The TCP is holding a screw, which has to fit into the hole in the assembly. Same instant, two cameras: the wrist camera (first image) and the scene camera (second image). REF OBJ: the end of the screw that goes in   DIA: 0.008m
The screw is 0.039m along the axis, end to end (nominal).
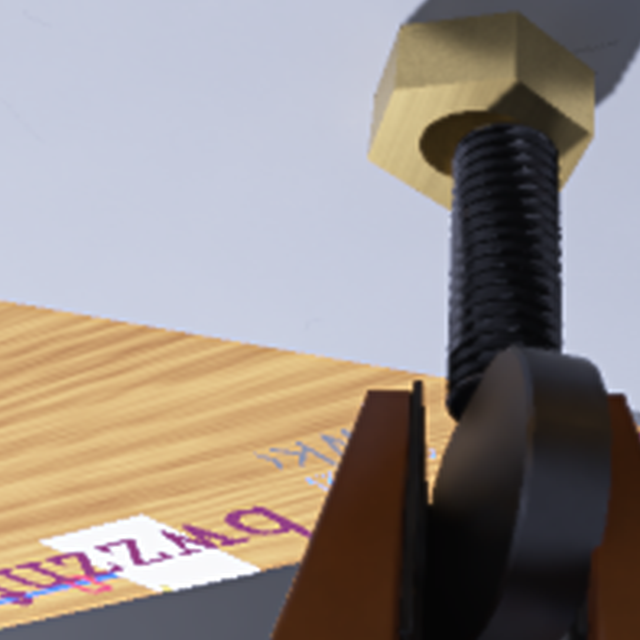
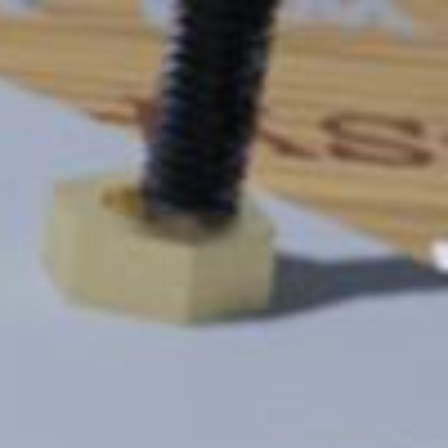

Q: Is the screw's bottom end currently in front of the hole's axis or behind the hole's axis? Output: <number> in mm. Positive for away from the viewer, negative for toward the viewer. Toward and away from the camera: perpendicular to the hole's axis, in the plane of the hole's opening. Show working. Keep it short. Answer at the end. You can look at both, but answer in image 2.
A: Image 2: tip at (187, 206), hole at (162, 205)
Image 1: tip at (506, 155), hole at (479, 148)
Let g be the gap along the axis, d the offset away from image 2's camera, and s the offset to the right in image 2
s ≈ 1.8 mm
In image 2 it looks 0.2 mm out along the axis: 0.95 g + 0.32 d = 0.2
In image 1 it looks 0.4 mm out along the axis: 0.8 g - 0.53 d - 0.29 s = 0.4
Solving: g = 0.5 mm, d = -0.9 mm
Final answer: -0.9
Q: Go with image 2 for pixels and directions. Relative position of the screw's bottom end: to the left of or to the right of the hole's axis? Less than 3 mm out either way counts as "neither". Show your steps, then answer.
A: Tip at (187, 206), hole at (162, 205)
Gap along the axis ≈ 0.5 mm
Pushed straight in, it lands at (187, 212)
Its miss has a component of 24.8 px to the right
Scale that way ≈ 13.67 px/mm
Offset = 24.8 / 13.67 = 1.8 mm
Final answer: neither
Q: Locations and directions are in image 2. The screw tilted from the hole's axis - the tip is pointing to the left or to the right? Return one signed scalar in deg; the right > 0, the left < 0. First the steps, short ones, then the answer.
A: Tip at (187, 206)
10 mm back along its center line: (213, 72)
If it were straight, that would be at (203, 73)
The difference has a component of 9.7 px to the right
At about 13.87 px/mm, that's 9.7 / 13.87 = 0.7 mm
Its rear end leans asin(0.7 / 10) = 4° that way, so its tip points to the left
Final answer: -4
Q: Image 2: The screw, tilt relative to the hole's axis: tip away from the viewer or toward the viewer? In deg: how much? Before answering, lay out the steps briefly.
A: If it were straight, the screw would be seen about 71° from end-on
It's seen about 75° from end-on
Its rear end leans 75 - 71 = 4° away from the viewer, so its tip points toward the viewer
Final answer: toward, 4°
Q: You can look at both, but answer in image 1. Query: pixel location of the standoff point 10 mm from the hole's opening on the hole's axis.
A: (472, 261)
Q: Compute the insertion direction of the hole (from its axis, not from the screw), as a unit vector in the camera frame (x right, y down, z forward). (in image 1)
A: [0.02, -0.84, 0.54]
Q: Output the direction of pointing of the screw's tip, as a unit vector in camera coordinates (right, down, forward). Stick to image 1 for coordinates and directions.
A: [-0.02, -0.79, 0.62]
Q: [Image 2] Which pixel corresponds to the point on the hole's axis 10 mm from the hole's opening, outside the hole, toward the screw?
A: (178, 72)
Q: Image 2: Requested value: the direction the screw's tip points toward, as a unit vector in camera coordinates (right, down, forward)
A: [-0.18, 0.89, 0.42]
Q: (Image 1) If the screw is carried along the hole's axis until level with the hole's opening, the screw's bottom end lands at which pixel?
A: (506, 149)
